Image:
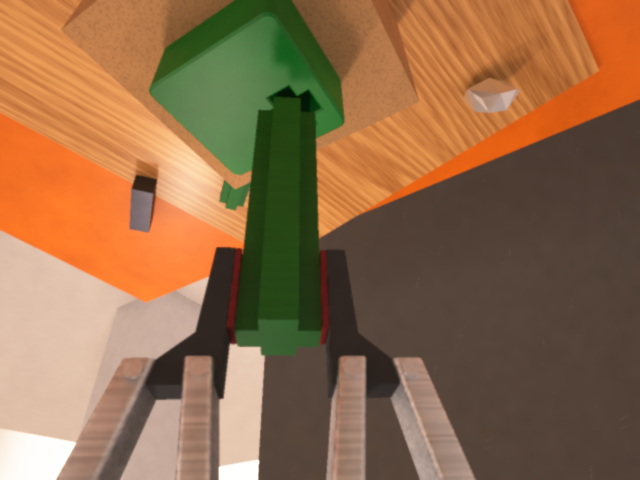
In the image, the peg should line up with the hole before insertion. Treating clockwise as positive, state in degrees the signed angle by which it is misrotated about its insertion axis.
+35.0°
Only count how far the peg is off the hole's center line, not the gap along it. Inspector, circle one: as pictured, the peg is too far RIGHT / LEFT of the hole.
Left
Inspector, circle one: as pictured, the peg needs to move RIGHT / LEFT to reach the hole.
Right
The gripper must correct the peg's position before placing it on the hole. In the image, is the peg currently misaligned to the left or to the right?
To the left
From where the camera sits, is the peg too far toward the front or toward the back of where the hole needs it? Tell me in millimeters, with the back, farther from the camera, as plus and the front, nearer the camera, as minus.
-12.8 mm
